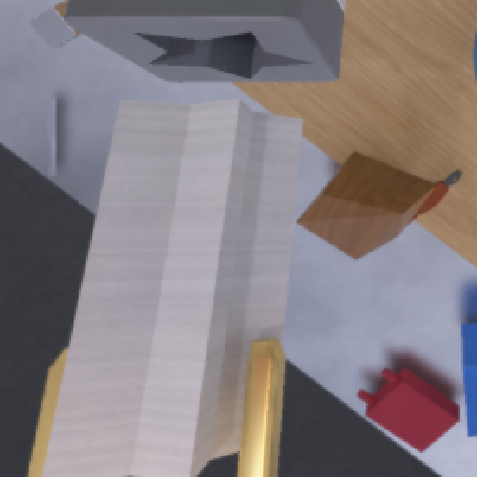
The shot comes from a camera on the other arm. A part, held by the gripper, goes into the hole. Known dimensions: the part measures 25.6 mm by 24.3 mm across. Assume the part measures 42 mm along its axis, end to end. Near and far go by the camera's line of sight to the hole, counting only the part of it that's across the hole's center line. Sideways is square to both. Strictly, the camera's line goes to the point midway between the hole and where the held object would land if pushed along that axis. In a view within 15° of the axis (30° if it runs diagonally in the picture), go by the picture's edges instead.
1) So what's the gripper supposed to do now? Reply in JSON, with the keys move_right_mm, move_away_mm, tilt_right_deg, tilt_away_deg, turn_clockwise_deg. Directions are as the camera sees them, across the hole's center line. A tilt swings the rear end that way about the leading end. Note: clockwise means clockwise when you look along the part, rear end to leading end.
{"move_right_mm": 0.2, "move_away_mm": -0.1, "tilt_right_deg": 0, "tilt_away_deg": -1, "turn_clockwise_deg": 0}
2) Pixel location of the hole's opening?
x=221, y=55
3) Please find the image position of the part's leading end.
x=211, y=114
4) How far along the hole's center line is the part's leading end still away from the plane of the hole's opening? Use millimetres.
9.2 mm
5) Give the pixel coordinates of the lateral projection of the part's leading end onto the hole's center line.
x=212, y=114
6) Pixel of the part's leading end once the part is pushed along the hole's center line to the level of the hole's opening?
x=220, y=56
